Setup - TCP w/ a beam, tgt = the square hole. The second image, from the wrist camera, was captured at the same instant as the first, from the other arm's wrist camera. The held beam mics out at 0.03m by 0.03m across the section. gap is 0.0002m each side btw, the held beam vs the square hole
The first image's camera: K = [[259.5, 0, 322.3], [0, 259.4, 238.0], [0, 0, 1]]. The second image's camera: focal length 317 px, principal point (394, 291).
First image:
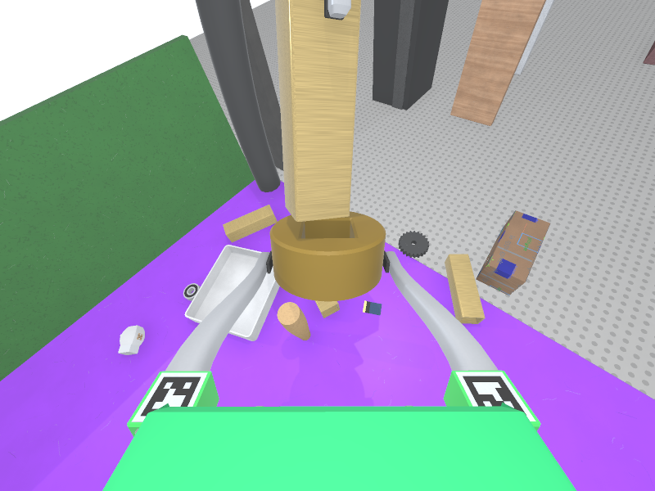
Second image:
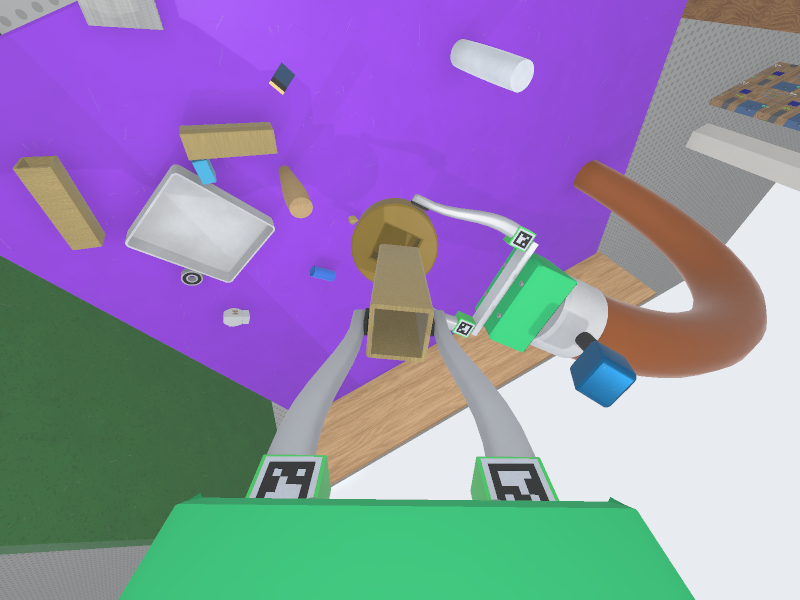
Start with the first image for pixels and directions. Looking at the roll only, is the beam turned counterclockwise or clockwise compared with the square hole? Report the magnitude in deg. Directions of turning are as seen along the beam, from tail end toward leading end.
Counterclockwise, 19°

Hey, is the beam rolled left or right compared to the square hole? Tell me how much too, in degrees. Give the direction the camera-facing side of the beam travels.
Right, 19°

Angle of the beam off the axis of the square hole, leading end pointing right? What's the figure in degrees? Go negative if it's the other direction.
-1

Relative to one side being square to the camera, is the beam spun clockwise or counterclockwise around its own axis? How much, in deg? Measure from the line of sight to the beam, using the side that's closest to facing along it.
Counterclockwise, 18°

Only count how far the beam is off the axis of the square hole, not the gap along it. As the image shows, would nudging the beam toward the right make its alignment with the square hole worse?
No

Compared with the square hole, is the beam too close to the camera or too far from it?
Too close

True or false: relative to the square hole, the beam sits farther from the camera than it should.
False

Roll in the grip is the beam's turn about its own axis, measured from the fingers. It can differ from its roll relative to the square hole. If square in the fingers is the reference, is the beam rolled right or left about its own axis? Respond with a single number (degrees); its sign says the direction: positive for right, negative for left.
-6

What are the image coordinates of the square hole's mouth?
(327, 227)

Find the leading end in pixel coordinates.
(315, 210)

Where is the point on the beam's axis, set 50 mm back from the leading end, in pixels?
(315, 113)

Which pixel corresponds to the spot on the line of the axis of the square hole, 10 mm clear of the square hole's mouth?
(327, 211)

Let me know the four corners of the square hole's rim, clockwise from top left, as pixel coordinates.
(304, 218), (350, 218), (355, 237), (300, 237)

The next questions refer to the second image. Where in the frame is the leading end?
(397, 264)

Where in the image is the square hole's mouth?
(395, 249)

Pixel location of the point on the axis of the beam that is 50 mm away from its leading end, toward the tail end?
(398, 290)

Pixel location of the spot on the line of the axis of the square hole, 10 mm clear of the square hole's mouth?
(395, 253)

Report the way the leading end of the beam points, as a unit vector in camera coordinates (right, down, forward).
[0.00, -0.41, 0.91]

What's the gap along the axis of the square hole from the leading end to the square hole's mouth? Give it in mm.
12.1 mm

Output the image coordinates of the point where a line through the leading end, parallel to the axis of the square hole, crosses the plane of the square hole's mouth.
(397, 259)

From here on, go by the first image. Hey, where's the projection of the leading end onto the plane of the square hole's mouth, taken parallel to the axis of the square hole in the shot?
(316, 230)

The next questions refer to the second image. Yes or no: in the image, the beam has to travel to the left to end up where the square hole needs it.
Yes

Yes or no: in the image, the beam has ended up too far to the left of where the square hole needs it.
No
